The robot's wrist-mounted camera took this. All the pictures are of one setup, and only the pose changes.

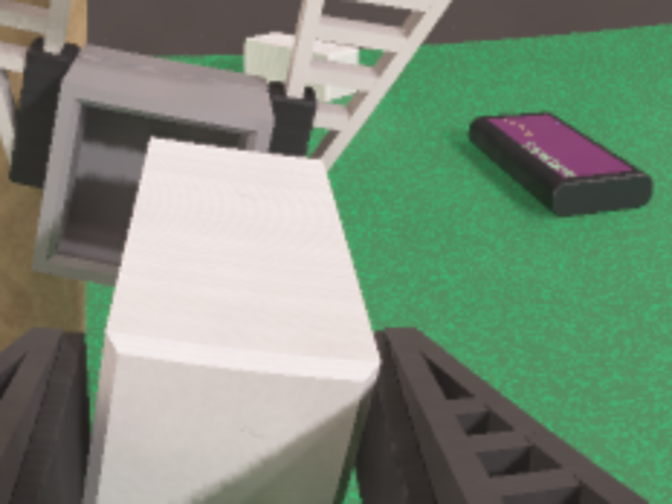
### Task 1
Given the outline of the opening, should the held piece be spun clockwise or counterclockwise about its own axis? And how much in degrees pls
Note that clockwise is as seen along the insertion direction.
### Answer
Clockwise, 2°

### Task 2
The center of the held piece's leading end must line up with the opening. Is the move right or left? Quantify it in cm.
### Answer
Left, 0.98 cm

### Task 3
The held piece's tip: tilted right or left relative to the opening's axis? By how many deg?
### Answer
0°

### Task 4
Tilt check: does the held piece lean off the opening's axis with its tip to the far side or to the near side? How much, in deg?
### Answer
0°

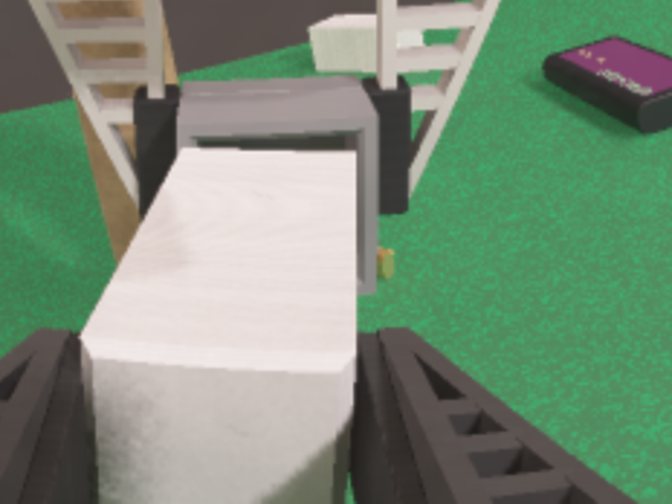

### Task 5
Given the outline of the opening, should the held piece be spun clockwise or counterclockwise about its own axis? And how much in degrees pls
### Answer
Counterclockwise, 2°

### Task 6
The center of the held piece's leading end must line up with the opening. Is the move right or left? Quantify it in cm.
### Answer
Right, 0.16 cm

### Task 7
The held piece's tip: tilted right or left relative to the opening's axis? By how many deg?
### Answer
Right, 7°

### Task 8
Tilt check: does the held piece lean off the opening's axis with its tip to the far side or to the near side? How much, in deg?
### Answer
Far side, 1°

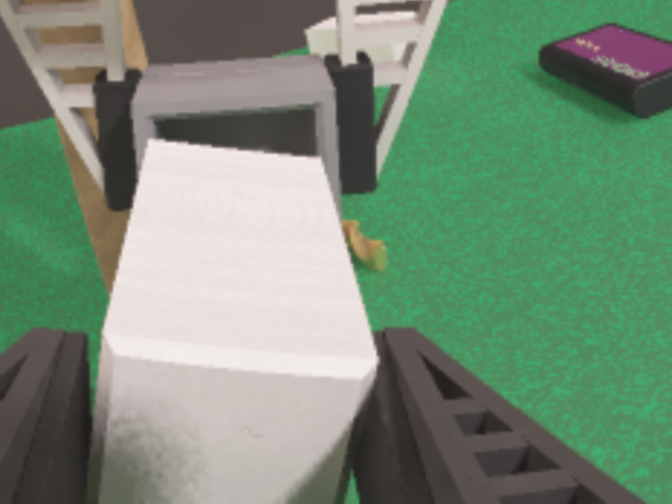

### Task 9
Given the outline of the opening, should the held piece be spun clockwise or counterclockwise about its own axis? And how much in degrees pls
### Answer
Counterclockwise, 11°

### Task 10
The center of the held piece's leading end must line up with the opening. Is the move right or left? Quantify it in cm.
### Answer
Right, 0.21 cm

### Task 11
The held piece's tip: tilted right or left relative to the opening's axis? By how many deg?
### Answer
0°

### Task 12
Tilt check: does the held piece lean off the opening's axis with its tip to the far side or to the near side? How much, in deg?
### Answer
Near side, 1°

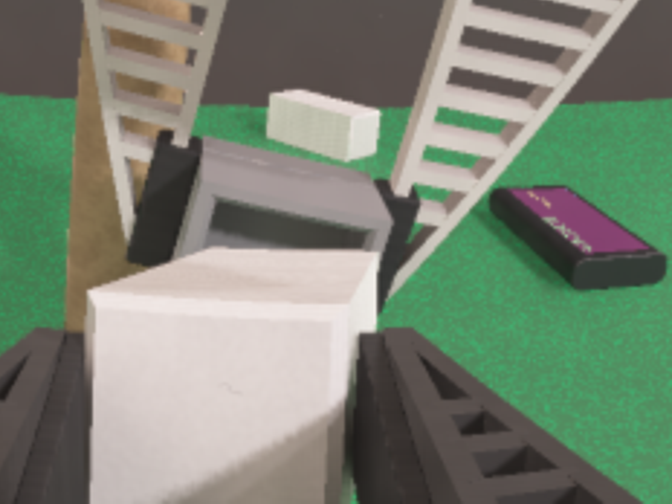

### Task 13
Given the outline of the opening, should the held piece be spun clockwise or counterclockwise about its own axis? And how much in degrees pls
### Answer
Clockwise, 15°

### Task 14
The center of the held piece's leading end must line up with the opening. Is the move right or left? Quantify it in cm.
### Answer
Left, 0.19 cm

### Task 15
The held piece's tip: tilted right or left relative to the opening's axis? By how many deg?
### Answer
Right, 9°

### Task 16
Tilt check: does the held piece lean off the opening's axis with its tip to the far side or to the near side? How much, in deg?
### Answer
Far side, 19°

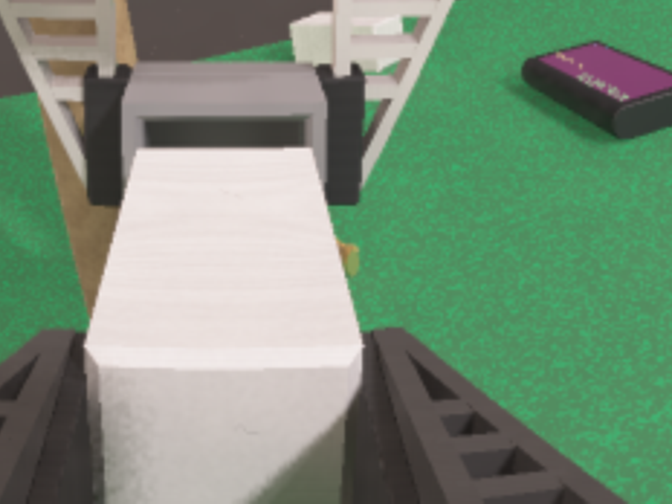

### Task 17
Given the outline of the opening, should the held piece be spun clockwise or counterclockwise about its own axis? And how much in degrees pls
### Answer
0°

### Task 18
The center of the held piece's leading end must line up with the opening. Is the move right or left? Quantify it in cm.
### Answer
0.00 cm

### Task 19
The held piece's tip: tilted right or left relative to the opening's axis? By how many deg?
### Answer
0°

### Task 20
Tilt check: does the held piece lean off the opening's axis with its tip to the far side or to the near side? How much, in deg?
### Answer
0°

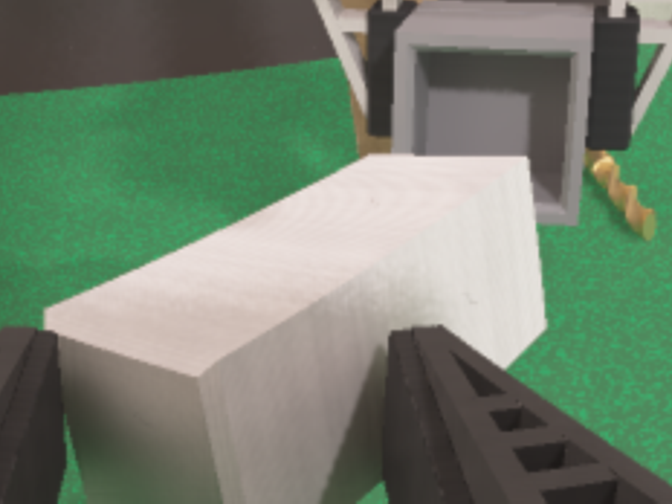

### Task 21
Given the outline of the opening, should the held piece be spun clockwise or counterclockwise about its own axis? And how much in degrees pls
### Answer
Clockwise, 11°

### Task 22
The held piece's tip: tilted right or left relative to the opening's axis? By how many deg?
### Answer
Right, 20°

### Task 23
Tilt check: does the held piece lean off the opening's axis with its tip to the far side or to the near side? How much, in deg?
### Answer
Near side, 7°

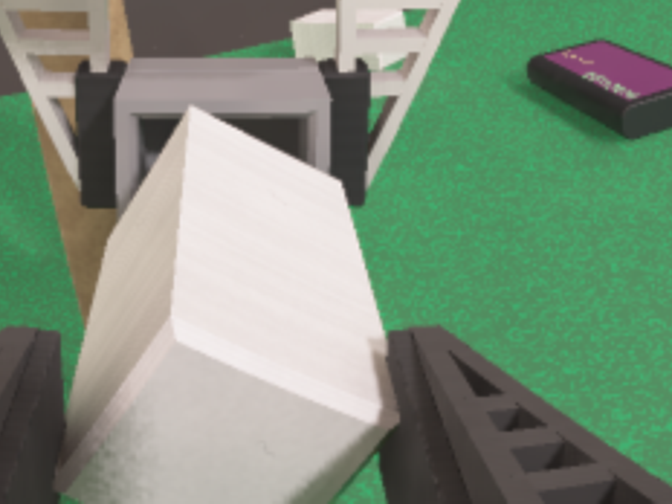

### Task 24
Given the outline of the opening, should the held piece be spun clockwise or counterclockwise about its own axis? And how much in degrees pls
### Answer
Counterclockwise, 30°

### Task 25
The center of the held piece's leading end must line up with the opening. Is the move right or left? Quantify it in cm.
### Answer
Left, 0.01 cm

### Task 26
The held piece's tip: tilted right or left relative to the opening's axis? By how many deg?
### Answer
0°

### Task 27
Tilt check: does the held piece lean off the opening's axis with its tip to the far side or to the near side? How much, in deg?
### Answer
Near side, 3°
